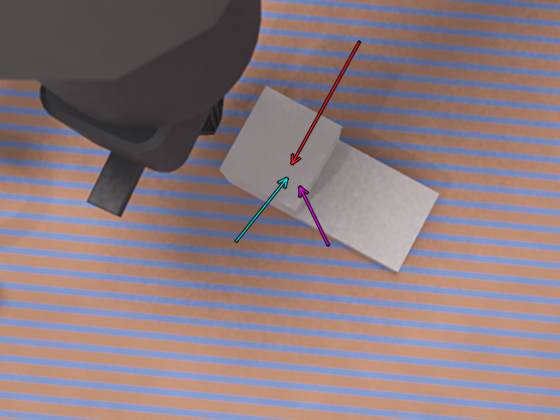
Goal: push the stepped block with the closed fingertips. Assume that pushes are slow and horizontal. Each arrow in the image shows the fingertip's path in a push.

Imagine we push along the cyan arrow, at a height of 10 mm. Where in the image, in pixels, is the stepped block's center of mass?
(308, 171)

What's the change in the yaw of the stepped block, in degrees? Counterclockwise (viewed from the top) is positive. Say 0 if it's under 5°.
-10
